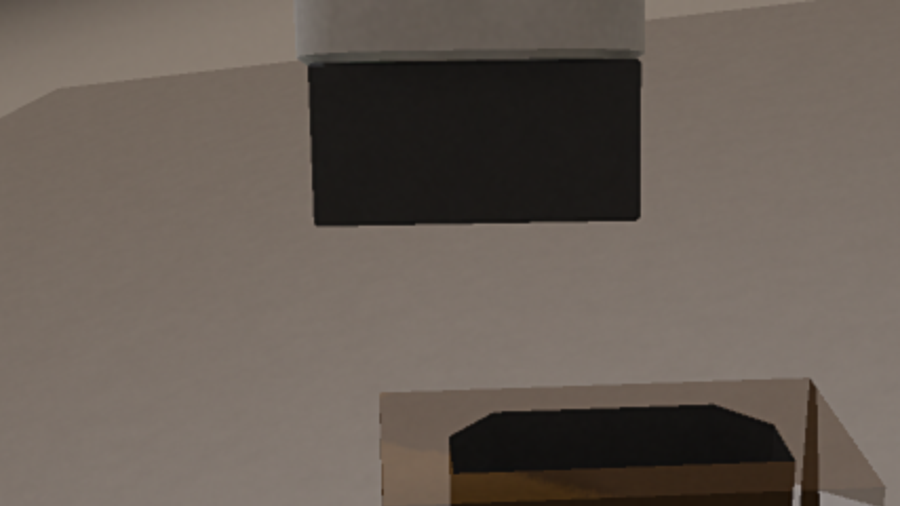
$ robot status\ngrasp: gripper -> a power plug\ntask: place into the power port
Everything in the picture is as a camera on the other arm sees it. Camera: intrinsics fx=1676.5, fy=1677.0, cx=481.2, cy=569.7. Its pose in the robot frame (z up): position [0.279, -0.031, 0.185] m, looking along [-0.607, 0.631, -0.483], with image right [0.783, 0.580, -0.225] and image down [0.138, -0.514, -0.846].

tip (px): (473, 221)
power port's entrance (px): (614, 436)
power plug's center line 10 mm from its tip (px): (471, 84)
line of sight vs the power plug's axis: 88°
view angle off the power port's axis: 68°
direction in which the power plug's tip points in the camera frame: [0.02, 0.97, 0.24]
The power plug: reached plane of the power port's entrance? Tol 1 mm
no
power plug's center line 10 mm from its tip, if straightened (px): (471, 86)
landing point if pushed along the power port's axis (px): (475, 379)
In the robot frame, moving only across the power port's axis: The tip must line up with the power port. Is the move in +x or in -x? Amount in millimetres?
+x, 15.4 mm
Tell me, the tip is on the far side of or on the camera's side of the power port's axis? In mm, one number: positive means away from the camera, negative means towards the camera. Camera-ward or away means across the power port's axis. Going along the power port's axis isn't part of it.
12.1
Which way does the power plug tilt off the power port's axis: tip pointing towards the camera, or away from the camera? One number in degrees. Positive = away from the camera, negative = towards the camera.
-13
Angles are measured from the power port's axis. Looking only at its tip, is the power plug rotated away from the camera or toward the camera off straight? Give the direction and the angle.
Toward the camera, 13°
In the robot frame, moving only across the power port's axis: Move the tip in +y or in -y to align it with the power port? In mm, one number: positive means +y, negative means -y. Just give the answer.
-4.0
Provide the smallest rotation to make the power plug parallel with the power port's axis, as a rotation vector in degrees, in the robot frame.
[10, 8, -3]
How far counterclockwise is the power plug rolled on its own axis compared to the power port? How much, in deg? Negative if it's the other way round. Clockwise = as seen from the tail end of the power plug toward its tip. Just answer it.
0
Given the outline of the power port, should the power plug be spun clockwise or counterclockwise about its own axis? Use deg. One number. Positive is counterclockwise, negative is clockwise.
0
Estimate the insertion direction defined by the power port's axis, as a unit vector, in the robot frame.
[-0.14, -0.17, -0.98]
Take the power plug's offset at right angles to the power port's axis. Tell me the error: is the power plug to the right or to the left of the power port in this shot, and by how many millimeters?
To the left, 10.5 millimeters
